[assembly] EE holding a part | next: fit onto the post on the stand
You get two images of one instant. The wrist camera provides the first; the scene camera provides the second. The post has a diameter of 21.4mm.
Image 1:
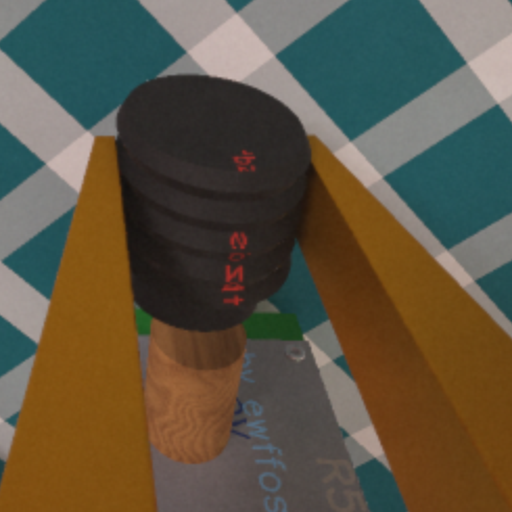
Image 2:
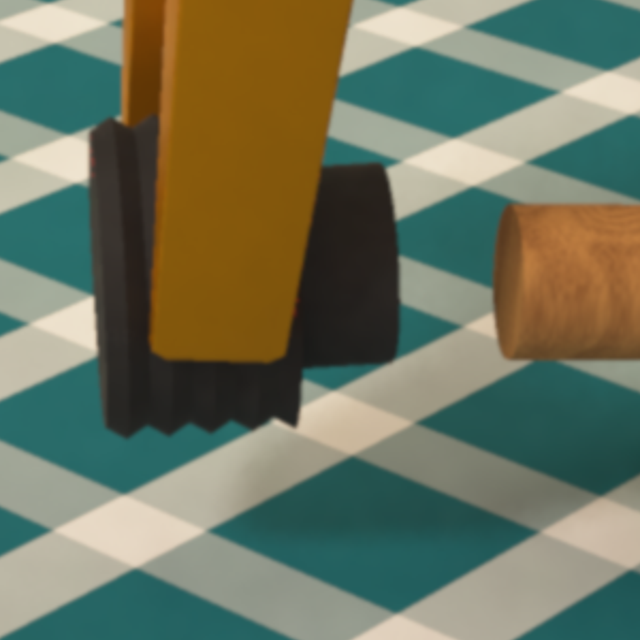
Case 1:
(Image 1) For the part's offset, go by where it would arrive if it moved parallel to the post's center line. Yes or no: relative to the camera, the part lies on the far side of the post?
No

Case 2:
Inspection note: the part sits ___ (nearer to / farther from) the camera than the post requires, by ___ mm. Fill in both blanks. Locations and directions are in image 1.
Nearer to, 5.3 mm

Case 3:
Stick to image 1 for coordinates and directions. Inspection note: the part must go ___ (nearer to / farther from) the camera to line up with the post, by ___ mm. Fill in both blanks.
Farther from, 5.3 mm

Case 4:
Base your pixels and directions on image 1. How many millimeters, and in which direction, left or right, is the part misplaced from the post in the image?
2.8 mm, left

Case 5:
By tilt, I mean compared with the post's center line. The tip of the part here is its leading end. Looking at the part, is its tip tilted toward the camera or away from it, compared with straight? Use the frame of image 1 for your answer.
toward

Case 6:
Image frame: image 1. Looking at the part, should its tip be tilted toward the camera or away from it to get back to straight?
away
